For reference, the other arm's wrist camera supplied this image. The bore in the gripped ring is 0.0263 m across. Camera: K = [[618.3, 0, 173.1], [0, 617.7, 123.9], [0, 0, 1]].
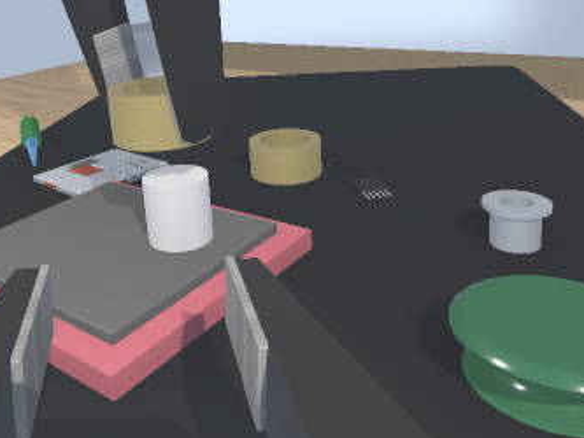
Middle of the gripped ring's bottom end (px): (163, 136)
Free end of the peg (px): (174, 175)
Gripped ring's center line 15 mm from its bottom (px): (159, 96)
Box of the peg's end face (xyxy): [142, 164, 207, 188]
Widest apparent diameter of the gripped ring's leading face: 101 px
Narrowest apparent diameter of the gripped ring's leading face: 28 px
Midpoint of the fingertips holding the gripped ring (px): (165, 125)
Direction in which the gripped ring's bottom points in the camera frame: [0.10, 0.96, 0.26]
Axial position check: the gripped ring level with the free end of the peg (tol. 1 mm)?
No
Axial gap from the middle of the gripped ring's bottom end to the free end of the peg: 16 mm
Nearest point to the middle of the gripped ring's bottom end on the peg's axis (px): (170, 135)
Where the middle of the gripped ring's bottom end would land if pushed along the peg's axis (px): (168, 176)
